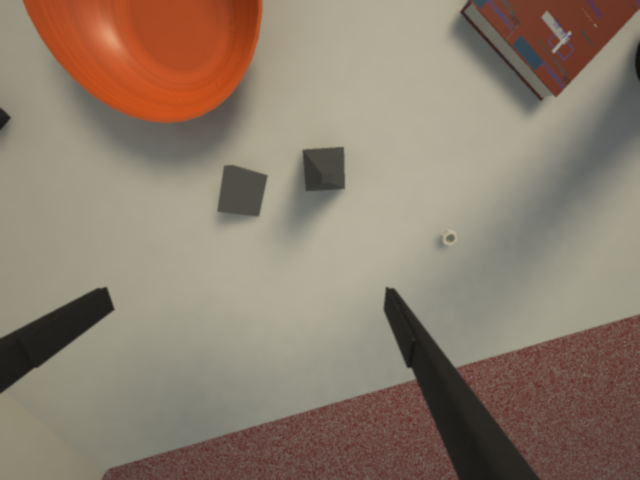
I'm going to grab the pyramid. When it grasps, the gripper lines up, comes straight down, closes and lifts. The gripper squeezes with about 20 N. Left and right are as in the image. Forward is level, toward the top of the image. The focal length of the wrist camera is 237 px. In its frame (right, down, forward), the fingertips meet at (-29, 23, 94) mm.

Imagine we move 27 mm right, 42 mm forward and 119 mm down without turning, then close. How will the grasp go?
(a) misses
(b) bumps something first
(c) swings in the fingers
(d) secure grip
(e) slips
d
